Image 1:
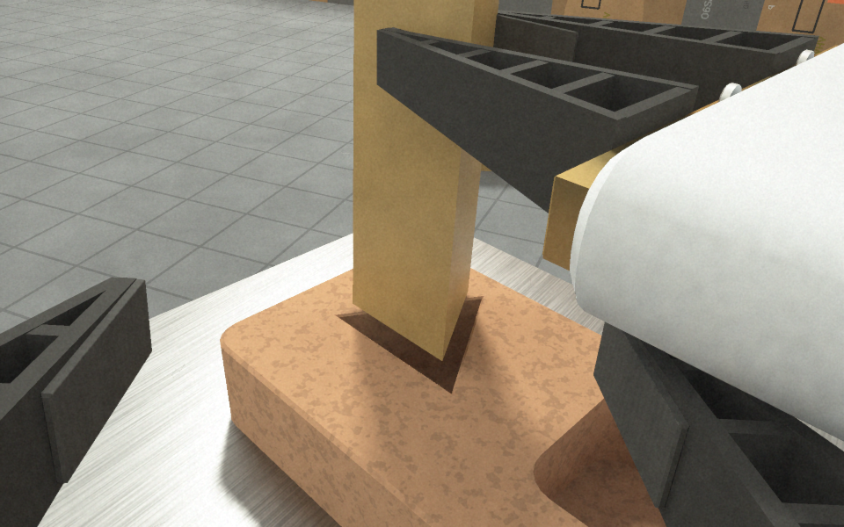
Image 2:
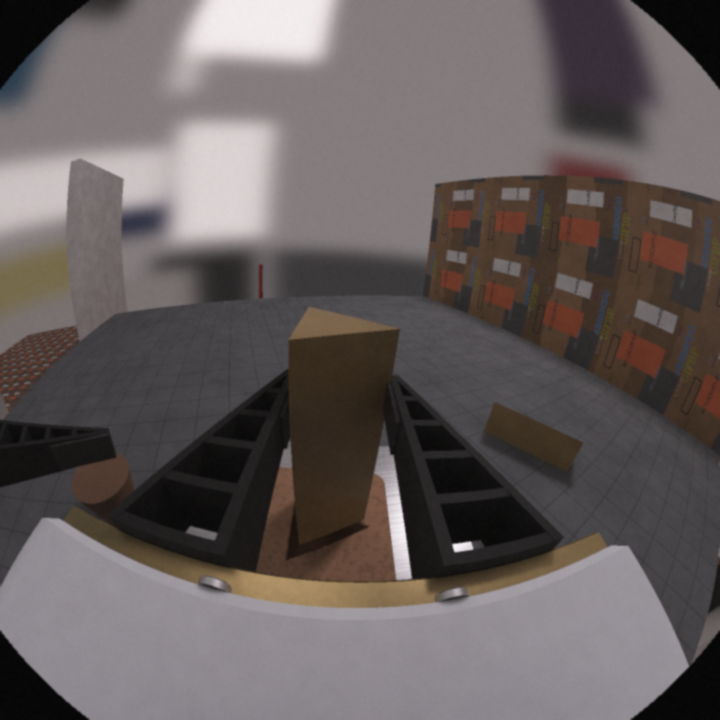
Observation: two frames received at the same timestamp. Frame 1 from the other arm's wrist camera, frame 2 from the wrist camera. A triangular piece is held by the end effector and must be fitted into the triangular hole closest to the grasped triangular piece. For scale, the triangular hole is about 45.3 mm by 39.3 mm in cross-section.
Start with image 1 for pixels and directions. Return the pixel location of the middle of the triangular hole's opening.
[423, 331]
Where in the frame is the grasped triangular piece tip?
[420, 316]
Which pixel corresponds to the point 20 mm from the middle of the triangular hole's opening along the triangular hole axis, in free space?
[426, 273]
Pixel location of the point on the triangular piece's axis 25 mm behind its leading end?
[425, 242]
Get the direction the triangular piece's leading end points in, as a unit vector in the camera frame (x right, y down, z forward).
[-0.06, 0.86, 0.50]
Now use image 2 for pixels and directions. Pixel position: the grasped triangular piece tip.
[323, 517]
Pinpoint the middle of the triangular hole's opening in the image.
[317, 524]
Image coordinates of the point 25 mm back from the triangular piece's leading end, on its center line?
[324, 487]
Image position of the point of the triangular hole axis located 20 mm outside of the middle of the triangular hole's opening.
[316, 502]
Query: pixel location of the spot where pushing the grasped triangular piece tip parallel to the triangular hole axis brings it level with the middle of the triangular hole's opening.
[323, 518]
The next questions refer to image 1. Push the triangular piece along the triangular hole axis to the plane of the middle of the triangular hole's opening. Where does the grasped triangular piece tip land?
[420, 320]
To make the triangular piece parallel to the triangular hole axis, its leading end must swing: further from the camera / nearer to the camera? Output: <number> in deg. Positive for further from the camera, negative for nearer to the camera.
1
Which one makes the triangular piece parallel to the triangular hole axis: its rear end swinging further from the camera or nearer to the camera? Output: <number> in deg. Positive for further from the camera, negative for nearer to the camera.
-1
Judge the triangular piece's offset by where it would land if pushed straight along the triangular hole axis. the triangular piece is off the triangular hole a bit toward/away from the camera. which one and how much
away, 5.2 mm
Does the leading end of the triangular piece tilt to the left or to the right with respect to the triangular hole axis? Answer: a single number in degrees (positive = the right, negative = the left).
-1
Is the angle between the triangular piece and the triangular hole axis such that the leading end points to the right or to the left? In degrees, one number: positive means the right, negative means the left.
-1
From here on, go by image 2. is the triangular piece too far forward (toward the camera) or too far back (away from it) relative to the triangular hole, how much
too far back, 4.0 mm
